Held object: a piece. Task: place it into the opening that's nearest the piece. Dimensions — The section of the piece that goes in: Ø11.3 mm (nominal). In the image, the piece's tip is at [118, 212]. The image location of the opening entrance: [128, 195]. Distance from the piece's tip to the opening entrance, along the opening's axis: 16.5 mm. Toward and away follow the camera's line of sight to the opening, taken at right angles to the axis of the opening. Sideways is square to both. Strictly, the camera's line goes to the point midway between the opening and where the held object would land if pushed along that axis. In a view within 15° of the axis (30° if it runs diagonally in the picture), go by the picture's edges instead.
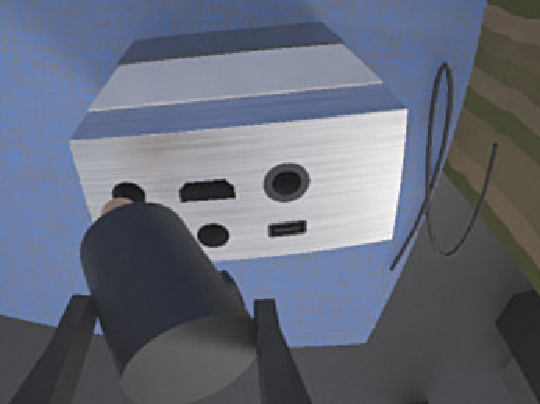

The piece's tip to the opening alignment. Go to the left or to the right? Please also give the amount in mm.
right, 1.7 mm
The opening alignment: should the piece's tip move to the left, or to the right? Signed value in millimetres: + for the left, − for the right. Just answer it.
-1.7
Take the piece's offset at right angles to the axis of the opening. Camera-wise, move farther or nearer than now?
Farther
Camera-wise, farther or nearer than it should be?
Nearer
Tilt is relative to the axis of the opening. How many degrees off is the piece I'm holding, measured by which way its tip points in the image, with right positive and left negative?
-23.5°
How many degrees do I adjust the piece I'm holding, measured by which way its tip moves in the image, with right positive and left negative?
23.5°
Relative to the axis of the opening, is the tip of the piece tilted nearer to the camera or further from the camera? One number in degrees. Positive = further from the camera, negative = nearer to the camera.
10.9
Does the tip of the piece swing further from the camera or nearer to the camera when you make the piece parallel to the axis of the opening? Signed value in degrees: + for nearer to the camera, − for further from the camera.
10.9
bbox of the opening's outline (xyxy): [111, 181, 146, 209]
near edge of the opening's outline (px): [133, 182]
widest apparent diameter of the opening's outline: 35 px
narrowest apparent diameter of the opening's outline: 27 px
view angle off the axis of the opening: 36.9 deg
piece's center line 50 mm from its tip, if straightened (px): [76, 344]
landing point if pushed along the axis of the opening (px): [127, 183]
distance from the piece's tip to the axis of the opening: 5.2 mm
